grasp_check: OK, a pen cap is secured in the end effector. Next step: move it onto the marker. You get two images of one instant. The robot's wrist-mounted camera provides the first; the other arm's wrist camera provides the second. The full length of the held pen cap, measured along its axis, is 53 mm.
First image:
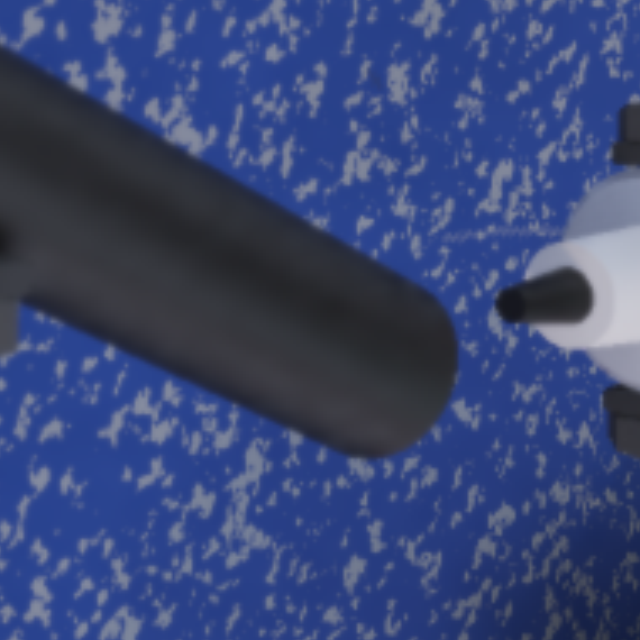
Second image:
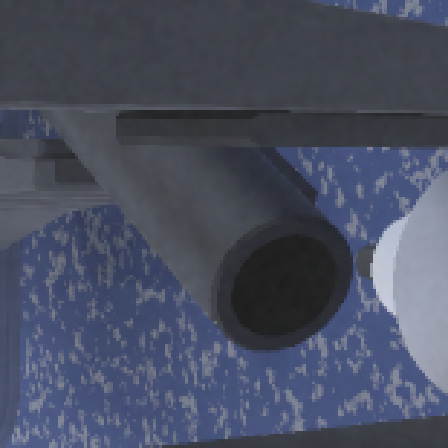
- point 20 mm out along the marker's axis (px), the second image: (233, 244)
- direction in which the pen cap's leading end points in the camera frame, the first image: [0.65, 0.41, 0.64]
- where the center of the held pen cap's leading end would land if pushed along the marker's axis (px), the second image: (372, 299)
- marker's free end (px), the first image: (510, 305)
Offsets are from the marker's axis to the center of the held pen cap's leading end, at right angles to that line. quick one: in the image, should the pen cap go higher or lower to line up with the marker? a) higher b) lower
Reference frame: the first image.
a
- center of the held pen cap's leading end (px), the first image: (380, 368)
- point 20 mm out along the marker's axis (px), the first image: (291, 342)
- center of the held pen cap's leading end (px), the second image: (284, 286)
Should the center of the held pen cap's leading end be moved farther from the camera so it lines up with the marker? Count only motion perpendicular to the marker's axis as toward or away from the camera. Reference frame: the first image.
no
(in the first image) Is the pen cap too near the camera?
No
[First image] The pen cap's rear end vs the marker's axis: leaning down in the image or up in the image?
up
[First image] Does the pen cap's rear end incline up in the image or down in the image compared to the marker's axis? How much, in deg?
up, 22°
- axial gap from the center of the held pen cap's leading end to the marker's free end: 12 mm
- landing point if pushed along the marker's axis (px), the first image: (507, 344)
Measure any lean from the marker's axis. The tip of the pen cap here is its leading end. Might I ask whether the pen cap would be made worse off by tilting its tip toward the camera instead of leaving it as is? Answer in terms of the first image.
No
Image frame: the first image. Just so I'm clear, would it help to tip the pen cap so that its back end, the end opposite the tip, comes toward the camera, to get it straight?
No
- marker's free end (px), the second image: (370, 261)
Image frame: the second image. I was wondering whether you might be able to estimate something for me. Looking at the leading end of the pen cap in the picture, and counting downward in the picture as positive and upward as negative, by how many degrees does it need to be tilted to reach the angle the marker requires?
-22°
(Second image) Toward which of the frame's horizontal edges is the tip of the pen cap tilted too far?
Toward the bottom edge
